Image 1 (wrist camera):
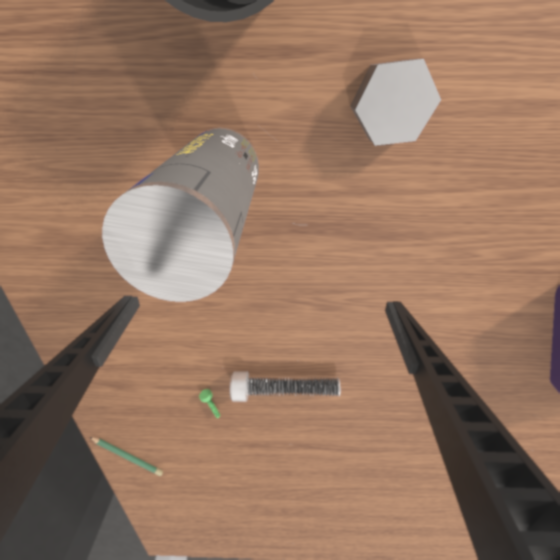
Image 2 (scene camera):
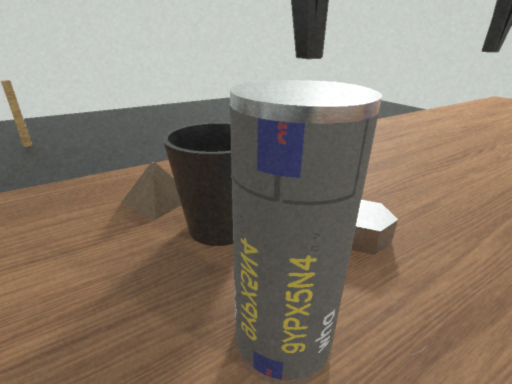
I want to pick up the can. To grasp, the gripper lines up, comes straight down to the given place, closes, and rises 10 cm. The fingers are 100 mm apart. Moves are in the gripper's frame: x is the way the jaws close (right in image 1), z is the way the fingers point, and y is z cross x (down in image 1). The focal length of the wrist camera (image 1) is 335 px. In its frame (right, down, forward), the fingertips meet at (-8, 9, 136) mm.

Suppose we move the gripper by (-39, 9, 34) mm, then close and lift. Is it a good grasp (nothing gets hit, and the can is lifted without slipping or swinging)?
No

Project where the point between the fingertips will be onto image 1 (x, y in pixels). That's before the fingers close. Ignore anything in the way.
(190, 276)

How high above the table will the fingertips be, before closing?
112 mm

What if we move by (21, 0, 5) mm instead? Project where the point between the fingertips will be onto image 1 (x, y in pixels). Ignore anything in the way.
(313, 297)

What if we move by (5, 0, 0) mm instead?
(274, 303)
